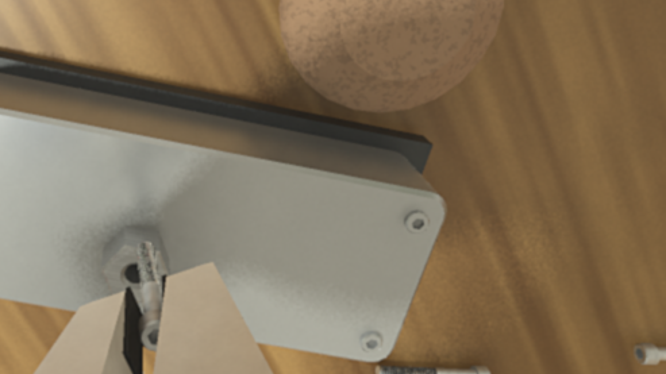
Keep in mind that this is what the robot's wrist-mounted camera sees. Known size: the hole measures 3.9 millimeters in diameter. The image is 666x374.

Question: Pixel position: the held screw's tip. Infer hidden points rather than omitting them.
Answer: (145, 249)
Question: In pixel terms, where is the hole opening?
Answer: (135, 276)
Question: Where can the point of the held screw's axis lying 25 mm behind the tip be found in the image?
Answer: (157, 334)
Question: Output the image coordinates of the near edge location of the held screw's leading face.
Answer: (145, 241)
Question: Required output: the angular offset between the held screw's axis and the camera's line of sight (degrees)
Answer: 26 deg
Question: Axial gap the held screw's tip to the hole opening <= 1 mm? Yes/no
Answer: yes
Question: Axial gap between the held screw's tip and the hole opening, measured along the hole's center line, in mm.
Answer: 0.3 mm
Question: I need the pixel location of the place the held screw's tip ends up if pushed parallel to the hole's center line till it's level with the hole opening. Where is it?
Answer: (145, 248)
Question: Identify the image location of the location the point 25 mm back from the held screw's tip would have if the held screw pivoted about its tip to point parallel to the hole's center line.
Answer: (145, 347)
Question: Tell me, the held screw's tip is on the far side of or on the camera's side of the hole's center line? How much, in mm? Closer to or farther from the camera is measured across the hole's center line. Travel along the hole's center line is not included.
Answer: camera's side, 5.3 mm
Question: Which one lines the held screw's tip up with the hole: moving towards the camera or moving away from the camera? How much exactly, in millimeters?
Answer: away, 5.3 mm
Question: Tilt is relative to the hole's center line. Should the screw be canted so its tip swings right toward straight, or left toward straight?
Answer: Right
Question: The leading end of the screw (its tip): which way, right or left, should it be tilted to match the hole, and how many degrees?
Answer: Right, 3°
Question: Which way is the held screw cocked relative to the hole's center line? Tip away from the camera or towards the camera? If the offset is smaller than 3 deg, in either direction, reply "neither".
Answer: away
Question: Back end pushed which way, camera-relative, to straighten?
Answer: Away from the camera.
